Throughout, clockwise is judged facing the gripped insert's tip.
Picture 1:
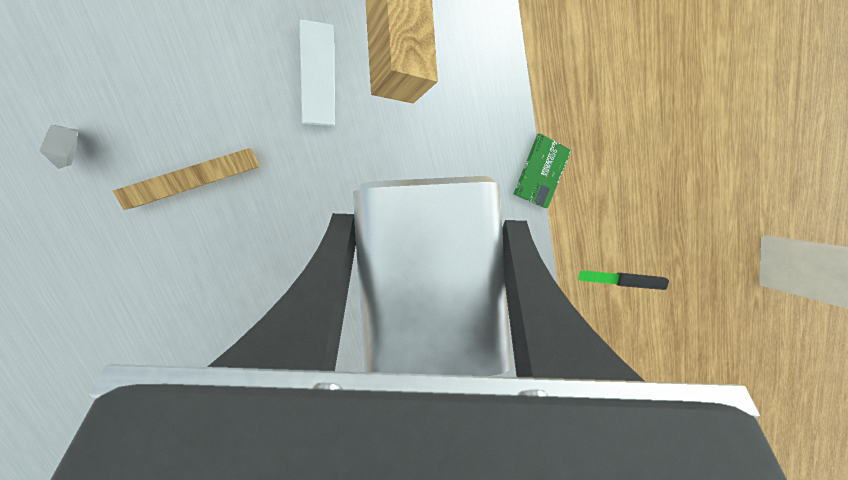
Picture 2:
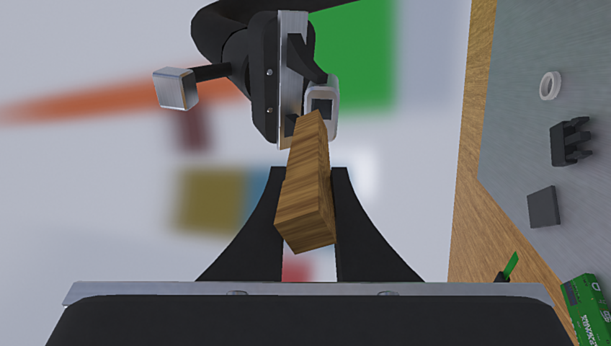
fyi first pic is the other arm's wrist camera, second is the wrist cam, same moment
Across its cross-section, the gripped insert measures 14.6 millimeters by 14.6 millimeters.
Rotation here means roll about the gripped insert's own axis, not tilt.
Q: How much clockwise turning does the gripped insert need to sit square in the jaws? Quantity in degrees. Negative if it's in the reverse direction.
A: -26
